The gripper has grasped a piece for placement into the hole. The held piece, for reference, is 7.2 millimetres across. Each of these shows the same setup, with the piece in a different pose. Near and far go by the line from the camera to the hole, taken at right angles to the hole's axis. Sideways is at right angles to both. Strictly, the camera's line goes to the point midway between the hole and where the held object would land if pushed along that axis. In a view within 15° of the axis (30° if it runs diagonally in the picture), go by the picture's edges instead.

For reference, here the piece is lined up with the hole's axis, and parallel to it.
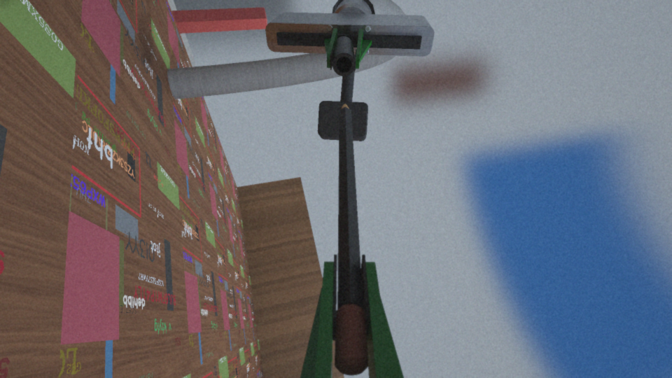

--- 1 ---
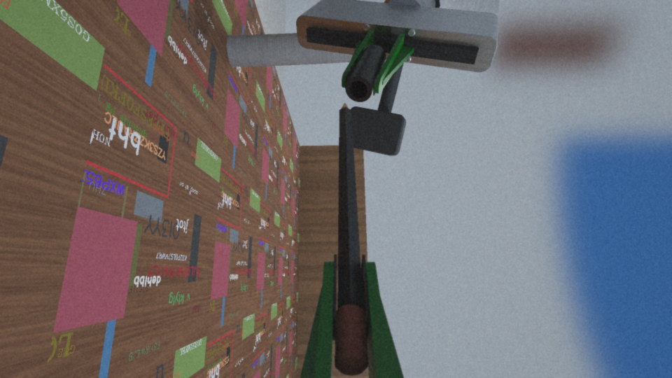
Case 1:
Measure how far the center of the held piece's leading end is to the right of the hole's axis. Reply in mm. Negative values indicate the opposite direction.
-4
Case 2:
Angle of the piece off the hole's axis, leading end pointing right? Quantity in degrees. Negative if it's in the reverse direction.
-11
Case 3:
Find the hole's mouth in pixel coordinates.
[358, 89]

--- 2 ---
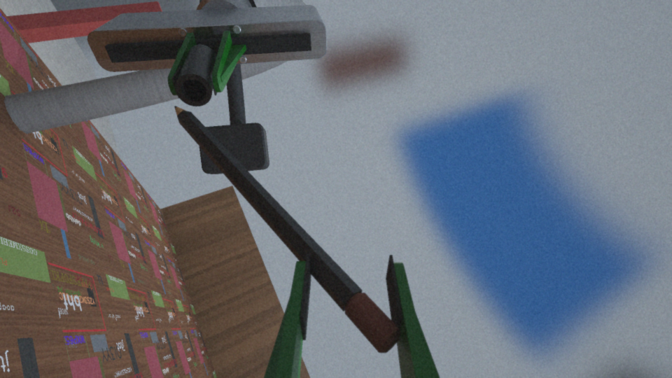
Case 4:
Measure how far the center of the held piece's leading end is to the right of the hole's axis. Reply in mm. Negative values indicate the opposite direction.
-5
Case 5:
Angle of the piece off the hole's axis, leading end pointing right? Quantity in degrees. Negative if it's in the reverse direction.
-25
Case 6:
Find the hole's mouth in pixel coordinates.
[193, 90]

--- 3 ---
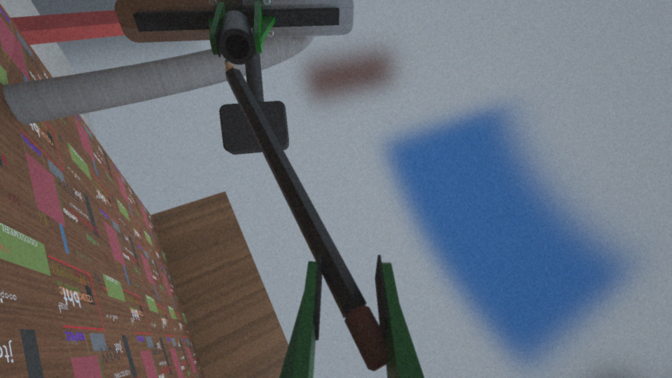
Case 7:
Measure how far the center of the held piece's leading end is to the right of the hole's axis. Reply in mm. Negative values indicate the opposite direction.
-6
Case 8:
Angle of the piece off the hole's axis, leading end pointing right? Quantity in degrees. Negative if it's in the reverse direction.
-12
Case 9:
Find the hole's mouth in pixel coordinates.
[237, 47]

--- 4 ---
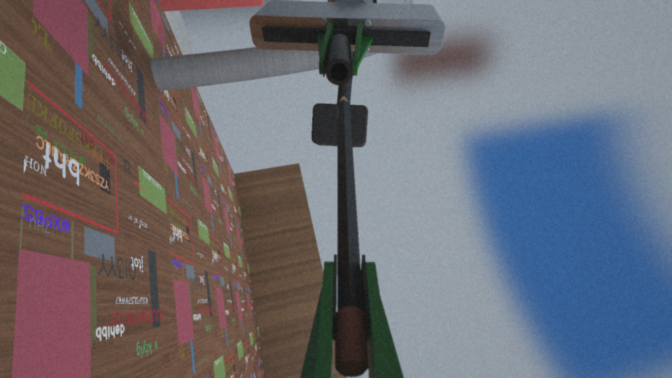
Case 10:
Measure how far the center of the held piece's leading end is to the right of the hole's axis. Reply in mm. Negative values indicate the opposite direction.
2
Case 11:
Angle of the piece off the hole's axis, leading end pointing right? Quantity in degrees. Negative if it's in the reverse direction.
0
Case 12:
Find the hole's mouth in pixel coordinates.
[339, 72]

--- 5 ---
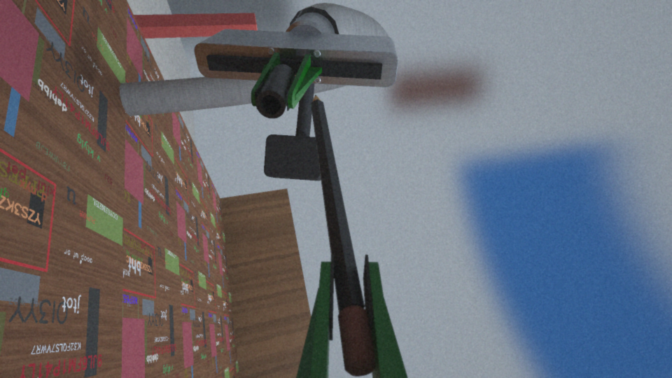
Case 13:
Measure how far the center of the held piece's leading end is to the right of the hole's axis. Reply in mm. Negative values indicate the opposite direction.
21
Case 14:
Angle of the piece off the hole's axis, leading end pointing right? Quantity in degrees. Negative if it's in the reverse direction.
-8
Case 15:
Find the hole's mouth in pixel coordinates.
[270, 104]

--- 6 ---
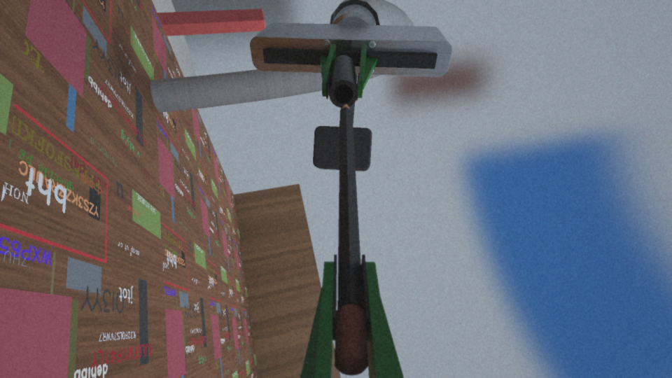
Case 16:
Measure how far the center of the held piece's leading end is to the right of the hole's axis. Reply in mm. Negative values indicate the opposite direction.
1
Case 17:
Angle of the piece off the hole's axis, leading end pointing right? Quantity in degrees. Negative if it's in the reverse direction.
0
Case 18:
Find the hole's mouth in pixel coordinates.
[343, 94]

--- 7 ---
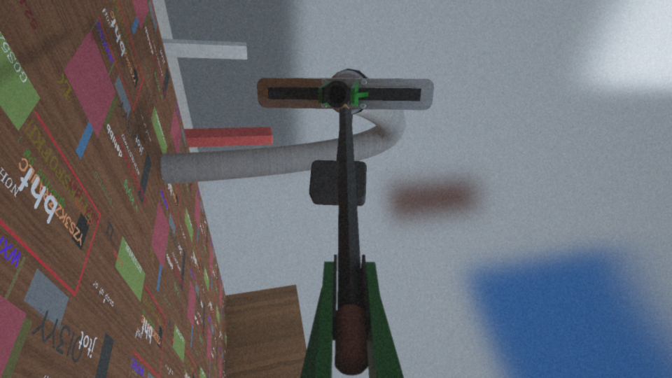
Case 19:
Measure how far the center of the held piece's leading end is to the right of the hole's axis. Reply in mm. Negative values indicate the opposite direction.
4
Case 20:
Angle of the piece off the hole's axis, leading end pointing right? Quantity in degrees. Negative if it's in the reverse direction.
0
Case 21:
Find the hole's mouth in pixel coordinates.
[337, 94]
